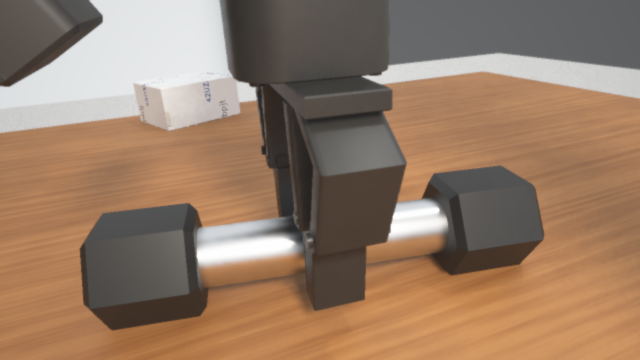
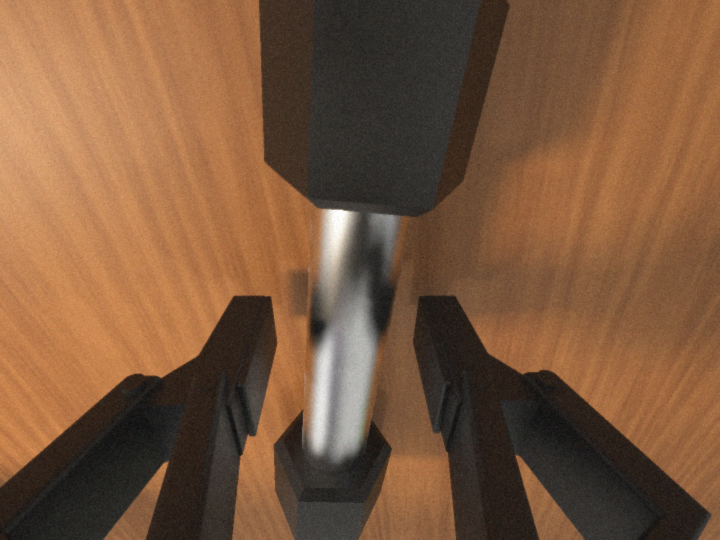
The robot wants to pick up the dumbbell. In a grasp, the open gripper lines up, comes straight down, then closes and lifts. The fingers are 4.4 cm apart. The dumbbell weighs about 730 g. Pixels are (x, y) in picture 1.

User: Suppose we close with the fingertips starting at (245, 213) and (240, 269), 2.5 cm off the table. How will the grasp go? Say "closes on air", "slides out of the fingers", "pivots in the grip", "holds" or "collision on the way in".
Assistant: slides out of the fingers
